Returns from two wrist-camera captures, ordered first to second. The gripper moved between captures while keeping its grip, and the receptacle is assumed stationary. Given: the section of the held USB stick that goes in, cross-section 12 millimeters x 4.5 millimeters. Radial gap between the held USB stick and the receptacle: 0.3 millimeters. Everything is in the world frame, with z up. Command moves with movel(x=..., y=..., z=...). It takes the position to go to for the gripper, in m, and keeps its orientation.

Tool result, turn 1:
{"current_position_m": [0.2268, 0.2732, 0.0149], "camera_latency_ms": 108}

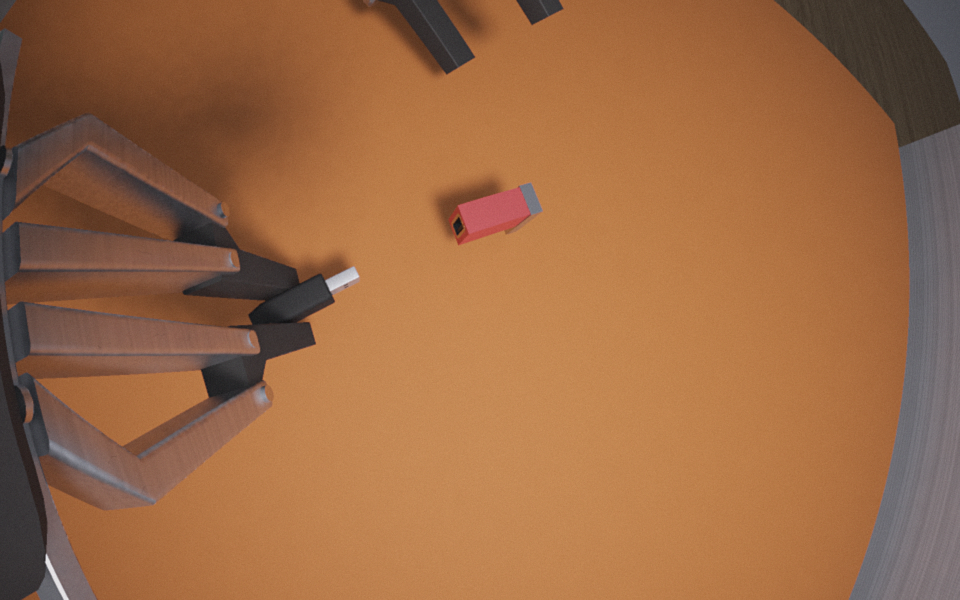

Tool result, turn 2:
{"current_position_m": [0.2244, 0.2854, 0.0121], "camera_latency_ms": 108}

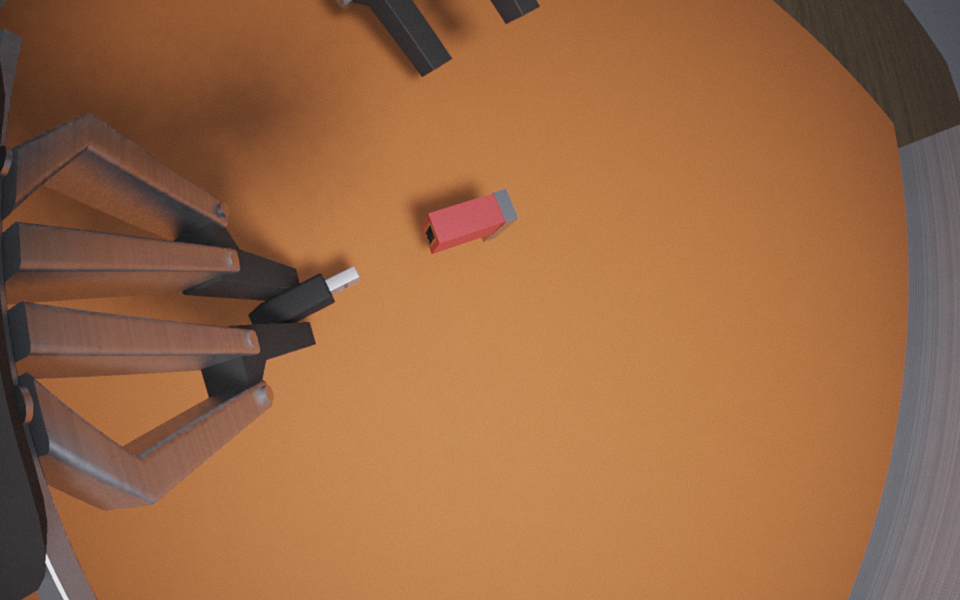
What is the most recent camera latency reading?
108 ms

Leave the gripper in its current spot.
movel(x=0.2244, y=0.2854, z=0.0121)
